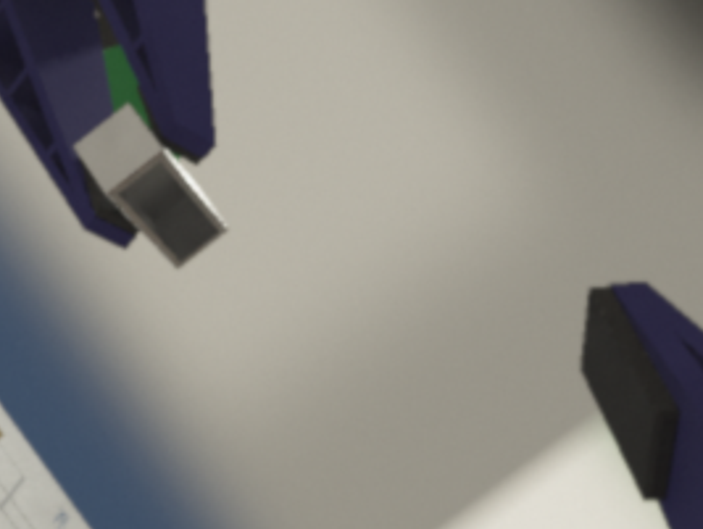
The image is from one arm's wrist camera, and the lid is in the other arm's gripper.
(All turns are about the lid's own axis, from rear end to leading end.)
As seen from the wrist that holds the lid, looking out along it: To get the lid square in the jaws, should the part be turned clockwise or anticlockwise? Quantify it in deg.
Clockwise, 21°

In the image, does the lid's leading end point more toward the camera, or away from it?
Toward
